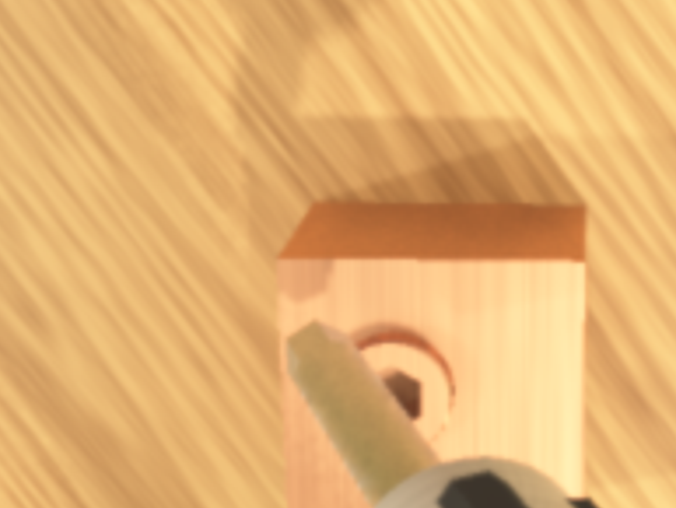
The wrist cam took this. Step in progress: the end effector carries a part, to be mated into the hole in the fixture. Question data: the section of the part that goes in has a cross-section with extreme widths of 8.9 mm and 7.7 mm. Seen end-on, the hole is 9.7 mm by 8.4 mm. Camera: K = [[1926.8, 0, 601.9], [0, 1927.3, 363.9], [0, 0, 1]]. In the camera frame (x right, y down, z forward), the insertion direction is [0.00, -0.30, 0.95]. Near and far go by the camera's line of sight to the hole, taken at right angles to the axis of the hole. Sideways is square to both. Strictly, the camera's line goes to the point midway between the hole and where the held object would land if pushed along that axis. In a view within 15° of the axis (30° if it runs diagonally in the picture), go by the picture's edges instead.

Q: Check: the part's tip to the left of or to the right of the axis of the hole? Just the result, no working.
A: left

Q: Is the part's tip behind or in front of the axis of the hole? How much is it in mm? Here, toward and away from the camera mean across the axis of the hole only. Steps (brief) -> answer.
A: Tip at (315, 351), hole at (391, 399)
Gap along the axis ≈ 12.1 mm
Pushed straight in, it lands at (328, 324)
Its miss has a component of 45.4 px toward the viewer
Scale that way ≈ 7.06 px/mm
Offset = 45.4 / 7.06 = 6.4 mm
Final answer: 6.4 mm in front

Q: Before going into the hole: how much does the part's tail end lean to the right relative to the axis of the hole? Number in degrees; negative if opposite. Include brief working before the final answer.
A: Tip at (315, 351)
50 mm back along its center line: (412, 492)
If it were straight, that would be at (245, 494)
The difference has a component of 153.7 px to the right
At about 9.71 px/mm, that's 153.7 / 9.71 = 15.8 mm
Its tail end leans asin(15.8 / 50) = 18° that way, so its tip points to the left
Final answer: 18

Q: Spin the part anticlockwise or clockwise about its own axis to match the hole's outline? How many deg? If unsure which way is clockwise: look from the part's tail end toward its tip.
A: 1° clockwise

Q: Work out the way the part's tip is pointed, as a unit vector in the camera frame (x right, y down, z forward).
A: [-0.33, -0.30, 0.89]

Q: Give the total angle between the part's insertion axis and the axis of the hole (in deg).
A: 20
